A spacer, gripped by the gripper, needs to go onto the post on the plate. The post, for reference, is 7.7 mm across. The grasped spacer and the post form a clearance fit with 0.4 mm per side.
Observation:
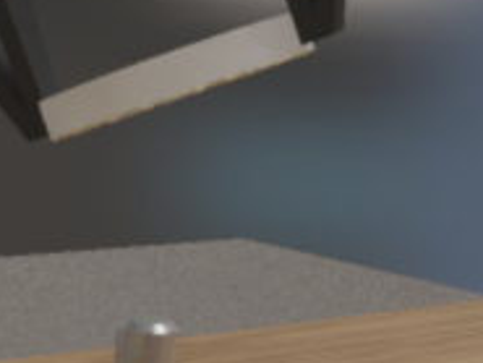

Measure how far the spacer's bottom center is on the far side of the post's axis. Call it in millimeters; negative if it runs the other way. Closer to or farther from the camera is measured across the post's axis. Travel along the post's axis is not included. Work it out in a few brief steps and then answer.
Bottom at x=181, y=96, post at x=147, y=319
Gap along the axis ≈ 28.0 mm
Pushed straight on, it lands at x=164, y=314
Its miss has a component of 6.9 px to the far side
Scale that way ≈ 1.63 px/mm
Offset = 6.9 / 1.63 = 4.2 mm
So: 4.2
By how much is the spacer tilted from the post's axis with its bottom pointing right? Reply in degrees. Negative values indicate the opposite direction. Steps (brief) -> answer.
Bottom at x=181, y=96
10 mm back along its center line: x=156, y=19
If it were straight, that would be at x=187, y=15
The difference has a component of 30.7 px left
At about 8.05 px/mm, that's 30.7 / 8.05 = 3.8 mm
Its back end leans asin(3.8 / 10) = 22° that way, so its bottom points right
So: 22
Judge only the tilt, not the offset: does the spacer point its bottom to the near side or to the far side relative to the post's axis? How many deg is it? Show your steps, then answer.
If it were straight, the spacer would be seen about 86° from end-on
It's seen about 90° from end-on
Its back end leans 90 - 86 = 4° to the far side, so its bottom points to the near side
So: 4° to the near side
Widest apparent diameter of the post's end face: 46 px
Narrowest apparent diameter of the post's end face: 10 px
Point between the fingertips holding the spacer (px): x=178, y=89
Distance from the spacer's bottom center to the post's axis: 4.7 mm
